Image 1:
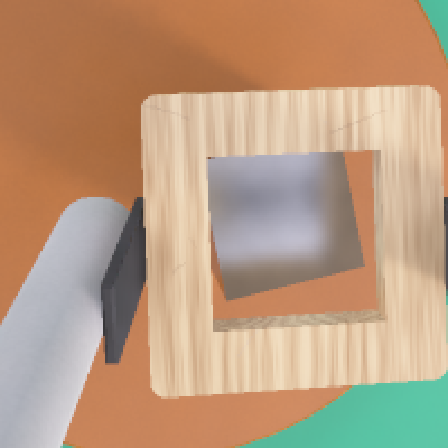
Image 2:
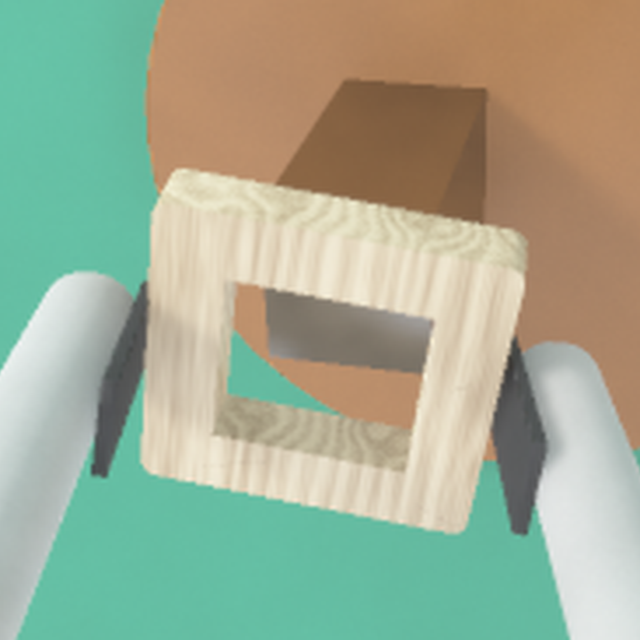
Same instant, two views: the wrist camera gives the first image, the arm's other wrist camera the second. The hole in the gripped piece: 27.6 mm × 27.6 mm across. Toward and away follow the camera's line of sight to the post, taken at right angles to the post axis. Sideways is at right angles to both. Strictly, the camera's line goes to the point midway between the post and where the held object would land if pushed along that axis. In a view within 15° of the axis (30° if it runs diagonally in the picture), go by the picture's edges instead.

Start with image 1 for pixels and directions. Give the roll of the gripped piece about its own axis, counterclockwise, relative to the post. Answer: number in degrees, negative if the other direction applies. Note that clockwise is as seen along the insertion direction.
-10

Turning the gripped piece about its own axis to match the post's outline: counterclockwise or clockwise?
counterclockwise

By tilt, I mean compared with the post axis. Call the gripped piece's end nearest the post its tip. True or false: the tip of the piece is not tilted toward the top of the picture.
True

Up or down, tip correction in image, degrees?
Up 5°

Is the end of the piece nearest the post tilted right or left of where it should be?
right

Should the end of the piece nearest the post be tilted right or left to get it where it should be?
left

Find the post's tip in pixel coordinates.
(283, 215)

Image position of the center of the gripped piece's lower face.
(292, 232)

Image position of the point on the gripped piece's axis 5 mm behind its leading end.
(295, 236)

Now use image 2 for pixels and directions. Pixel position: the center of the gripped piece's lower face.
(329, 339)

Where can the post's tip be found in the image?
(346, 293)

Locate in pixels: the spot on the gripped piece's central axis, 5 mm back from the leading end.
(323, 362)

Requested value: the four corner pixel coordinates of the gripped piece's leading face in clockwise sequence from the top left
(170, 164), (530, 232), (468, 491), (157, 430)

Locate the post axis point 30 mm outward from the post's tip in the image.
(288, 413)

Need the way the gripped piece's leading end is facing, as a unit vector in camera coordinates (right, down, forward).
[0.14, -0.54, 0.83]

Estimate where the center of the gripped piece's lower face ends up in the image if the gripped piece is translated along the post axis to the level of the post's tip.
(351, 292)

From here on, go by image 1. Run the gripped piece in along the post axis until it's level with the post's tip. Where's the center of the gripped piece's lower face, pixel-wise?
(279, 217)
